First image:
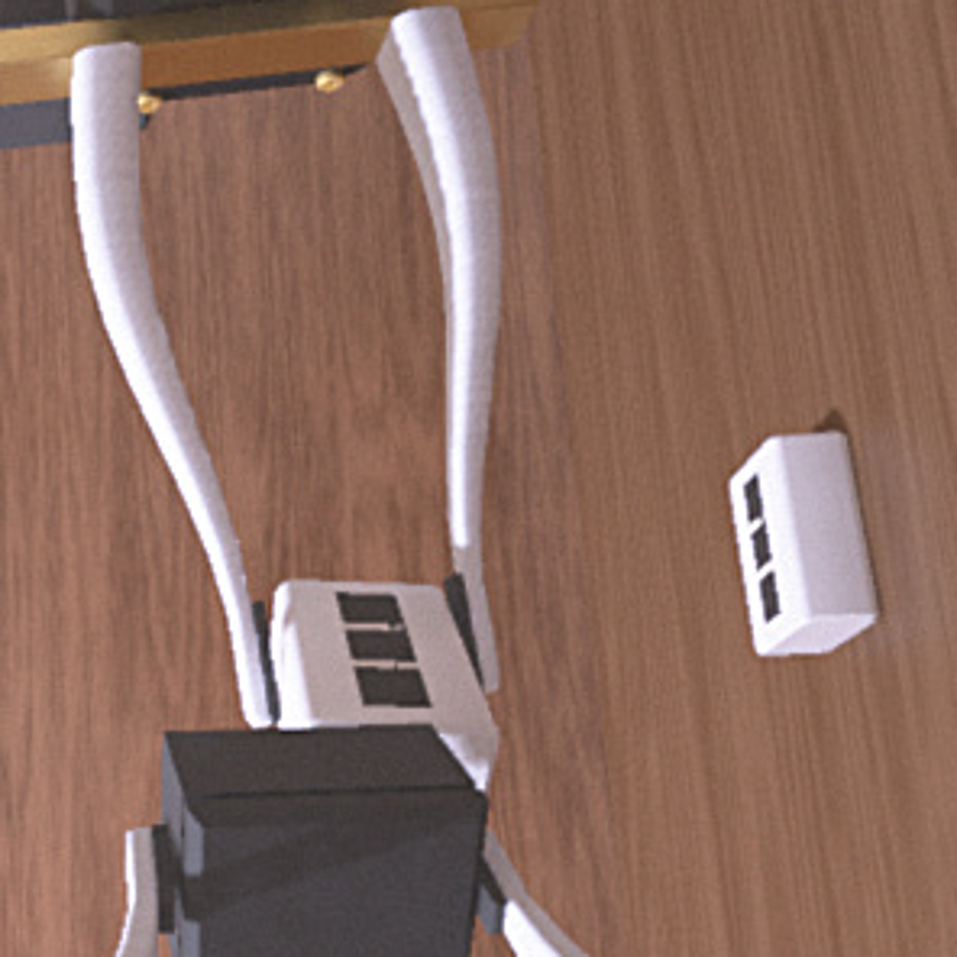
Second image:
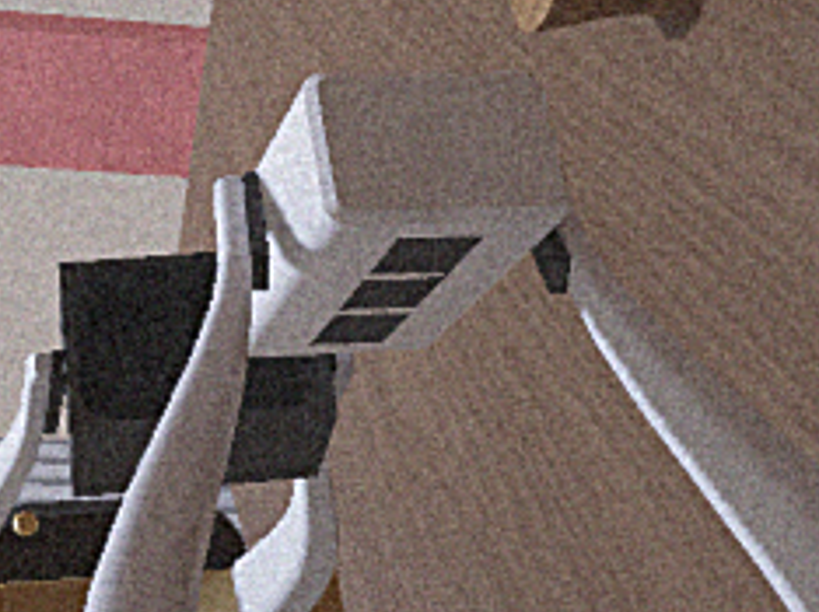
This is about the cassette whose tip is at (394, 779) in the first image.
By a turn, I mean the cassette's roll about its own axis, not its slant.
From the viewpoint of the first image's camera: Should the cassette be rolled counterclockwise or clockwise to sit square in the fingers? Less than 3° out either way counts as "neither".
Counterclockwise
